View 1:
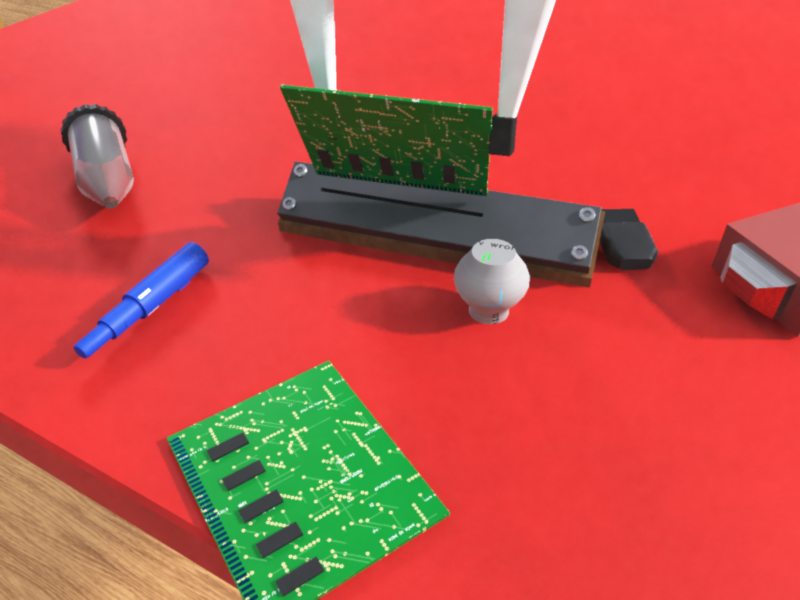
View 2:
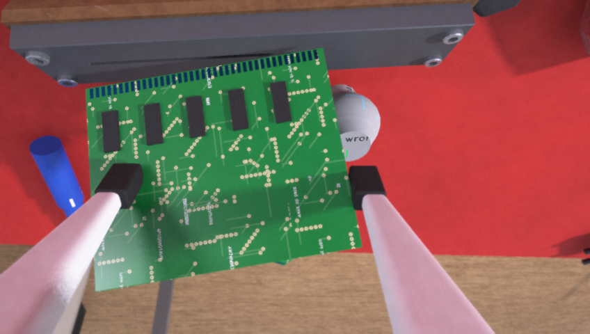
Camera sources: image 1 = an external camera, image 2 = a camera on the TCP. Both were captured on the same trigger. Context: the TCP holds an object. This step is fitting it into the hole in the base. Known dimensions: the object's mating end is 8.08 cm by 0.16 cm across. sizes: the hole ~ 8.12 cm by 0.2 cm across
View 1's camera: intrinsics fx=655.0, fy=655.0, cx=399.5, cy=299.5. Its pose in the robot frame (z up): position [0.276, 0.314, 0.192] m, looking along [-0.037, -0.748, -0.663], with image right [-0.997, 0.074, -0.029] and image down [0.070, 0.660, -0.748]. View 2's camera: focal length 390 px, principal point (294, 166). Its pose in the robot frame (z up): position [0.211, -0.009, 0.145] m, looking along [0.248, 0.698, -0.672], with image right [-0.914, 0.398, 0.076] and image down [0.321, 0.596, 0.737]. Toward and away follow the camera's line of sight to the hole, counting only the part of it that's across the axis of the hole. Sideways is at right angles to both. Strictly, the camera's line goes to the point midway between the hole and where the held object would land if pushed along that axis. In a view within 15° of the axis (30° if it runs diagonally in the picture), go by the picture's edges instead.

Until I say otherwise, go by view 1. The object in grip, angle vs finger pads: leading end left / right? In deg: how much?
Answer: left, 9 degrees

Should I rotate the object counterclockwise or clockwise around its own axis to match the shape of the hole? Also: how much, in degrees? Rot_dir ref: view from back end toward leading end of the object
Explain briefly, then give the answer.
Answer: Across its leading end, its midline runs from (321, 173) to (482, 194)
Matched to the hole, that would run from (322, 168) to (481, 199)
So it's rolled about 4° counterclockwise
Answer: clockwise, 4 degrees

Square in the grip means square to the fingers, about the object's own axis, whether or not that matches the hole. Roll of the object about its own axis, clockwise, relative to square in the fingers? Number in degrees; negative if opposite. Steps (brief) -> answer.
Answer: Across its leading end, its midline runs from (321, 173) to (482, 194)
Square in the fingers, that would run from (322, 168) to (481, 200)
So it's rolled about 4° counterclockwise
Answer: -4

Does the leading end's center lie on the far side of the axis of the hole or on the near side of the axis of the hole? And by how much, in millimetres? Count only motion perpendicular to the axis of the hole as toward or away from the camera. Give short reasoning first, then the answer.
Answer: View 1: leading end at (400, 184), hole at (399, 201)
View 2: leading end at (204, 69), hole at (205, 57)
Let g be the gap along the axis, d the offset away from view 1's camera, and s the offset to the right in view 1
s ≈ 3.8 mm
In view 1 it looks 7.3 mm out along the axis: 0.48 g + 0.88 d - 0.01 s = 7.3
In view 2 it looks 3.6 mm out along the axis: 0.89 g - 0.32 d - 0.32 s = 3.6
Solving: g = 7.0 mm, d = 4.5 mm
Answer: far side, 4.5 mm
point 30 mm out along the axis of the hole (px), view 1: (385, 170)
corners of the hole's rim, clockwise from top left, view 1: (323, 187), (480, 212), (479, 216), (322, 191)
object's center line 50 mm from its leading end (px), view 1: (388, 122)
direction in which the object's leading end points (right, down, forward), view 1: [0.10, 0.32, 0.94]
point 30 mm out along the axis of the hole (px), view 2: (208, 139)
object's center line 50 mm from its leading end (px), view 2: (222, 216)
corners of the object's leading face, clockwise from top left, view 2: (90, 87), (317, 48), (317, 50), (93, 89)
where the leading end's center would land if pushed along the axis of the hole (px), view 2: (203, 49)
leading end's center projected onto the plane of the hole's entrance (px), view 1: (403, 190)

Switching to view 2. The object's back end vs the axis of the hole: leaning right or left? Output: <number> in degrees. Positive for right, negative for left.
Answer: 5

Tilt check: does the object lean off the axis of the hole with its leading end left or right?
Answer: left

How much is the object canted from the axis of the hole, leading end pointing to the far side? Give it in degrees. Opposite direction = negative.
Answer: 3

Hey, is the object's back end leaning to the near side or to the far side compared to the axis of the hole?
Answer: near side
